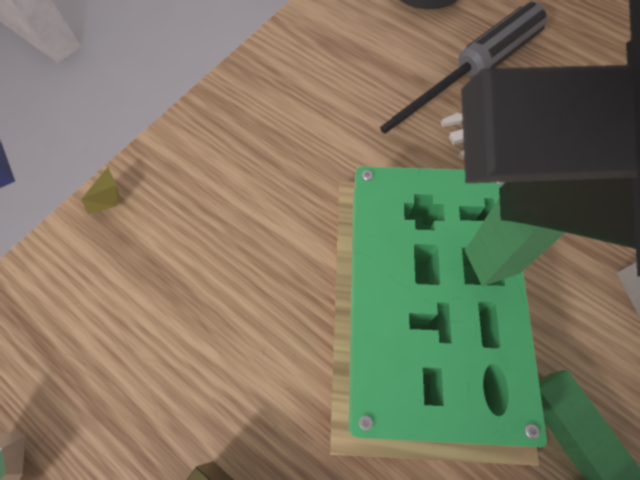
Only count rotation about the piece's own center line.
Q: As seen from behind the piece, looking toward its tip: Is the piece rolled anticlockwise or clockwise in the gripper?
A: Anticlockwise

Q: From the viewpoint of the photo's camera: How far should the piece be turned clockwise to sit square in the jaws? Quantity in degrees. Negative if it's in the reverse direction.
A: +14.4

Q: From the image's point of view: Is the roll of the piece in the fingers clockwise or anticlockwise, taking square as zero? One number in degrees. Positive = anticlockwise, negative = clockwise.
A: +14.4

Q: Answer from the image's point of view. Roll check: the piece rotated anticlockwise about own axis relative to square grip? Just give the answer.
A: Yes
